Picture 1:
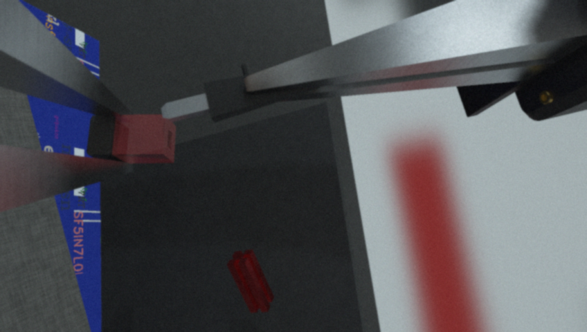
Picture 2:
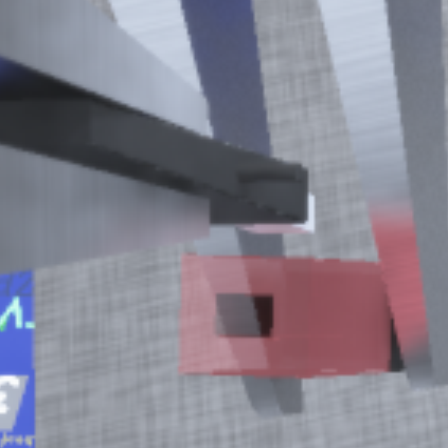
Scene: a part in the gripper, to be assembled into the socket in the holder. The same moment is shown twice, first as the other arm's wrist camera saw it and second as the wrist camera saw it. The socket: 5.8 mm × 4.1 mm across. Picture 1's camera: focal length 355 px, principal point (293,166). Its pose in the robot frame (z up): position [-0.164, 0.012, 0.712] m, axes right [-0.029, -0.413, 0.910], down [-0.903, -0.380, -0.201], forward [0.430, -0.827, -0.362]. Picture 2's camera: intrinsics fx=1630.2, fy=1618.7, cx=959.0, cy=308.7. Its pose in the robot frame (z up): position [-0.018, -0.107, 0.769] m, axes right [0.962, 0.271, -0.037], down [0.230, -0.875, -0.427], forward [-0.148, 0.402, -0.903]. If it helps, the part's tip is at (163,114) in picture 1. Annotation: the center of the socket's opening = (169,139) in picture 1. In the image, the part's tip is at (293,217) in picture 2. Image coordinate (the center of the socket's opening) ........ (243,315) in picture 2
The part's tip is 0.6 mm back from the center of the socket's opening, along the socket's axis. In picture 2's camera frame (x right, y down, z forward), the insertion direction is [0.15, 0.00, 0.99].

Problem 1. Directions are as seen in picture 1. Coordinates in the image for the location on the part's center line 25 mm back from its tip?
(242,94)
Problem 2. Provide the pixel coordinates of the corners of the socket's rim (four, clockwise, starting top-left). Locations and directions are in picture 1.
(168,128), (172,133), (171,149), (167,146)
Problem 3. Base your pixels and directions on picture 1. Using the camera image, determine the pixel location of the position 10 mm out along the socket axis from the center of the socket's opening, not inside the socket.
(200,138)
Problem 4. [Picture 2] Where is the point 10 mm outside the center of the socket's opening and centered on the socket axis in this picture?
(176,315)
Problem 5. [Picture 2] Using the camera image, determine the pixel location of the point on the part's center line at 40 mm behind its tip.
(96,145)
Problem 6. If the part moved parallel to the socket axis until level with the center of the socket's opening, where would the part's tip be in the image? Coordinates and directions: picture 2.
(296,217)
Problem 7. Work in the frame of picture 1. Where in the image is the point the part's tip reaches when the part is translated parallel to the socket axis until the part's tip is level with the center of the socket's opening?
(161,114)
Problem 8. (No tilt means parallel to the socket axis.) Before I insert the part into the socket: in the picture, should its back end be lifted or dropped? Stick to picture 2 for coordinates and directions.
Dropped
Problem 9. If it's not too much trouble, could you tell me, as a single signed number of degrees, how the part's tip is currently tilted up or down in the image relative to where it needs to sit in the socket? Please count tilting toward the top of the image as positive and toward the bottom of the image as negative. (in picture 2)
-4°
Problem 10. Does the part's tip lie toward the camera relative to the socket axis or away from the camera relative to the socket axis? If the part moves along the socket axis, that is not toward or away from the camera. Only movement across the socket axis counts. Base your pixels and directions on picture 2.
Toward
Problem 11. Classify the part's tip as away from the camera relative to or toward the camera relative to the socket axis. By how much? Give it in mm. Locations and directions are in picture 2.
Toward, 5 mm
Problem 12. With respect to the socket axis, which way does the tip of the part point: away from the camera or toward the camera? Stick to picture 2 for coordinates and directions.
Away
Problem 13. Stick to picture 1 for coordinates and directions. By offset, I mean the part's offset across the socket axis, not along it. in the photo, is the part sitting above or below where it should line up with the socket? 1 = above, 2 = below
1
